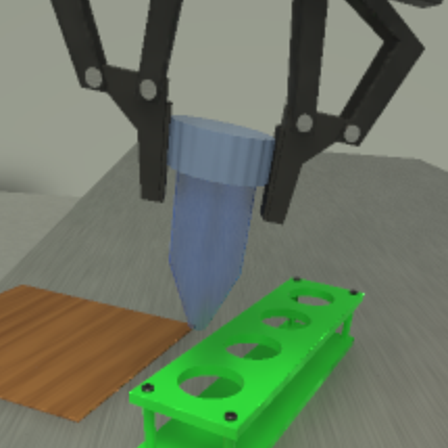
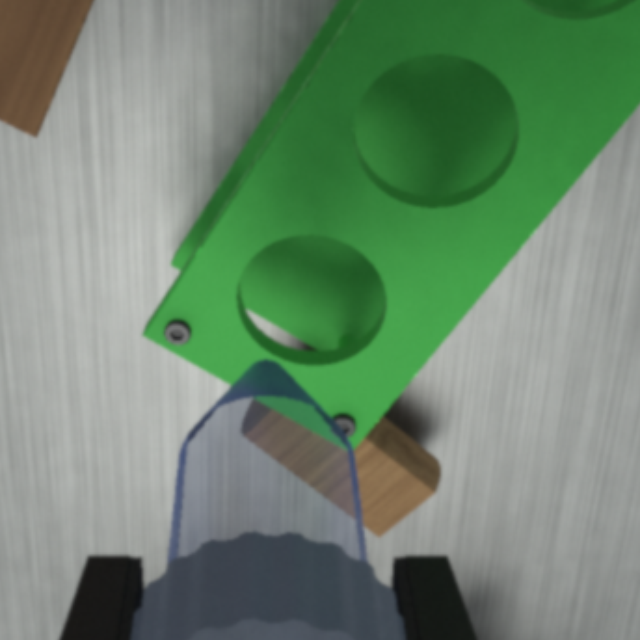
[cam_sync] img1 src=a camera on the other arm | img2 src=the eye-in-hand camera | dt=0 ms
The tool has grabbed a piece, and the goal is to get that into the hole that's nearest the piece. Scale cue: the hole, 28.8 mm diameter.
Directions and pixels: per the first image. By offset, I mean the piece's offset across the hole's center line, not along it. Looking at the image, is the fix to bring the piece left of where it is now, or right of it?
The fix is to bring it right.
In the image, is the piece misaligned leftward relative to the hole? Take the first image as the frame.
Yes
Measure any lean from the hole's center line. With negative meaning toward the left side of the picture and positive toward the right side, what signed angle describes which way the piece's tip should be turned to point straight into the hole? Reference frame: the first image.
+6°
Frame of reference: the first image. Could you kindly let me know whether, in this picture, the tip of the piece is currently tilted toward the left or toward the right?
The tip is tilted toward the left.
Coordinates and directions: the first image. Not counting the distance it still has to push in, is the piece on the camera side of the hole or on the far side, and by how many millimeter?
On the camera side, 0.7 mm.
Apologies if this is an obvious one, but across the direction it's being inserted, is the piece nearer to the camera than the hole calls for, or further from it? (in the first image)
nearer
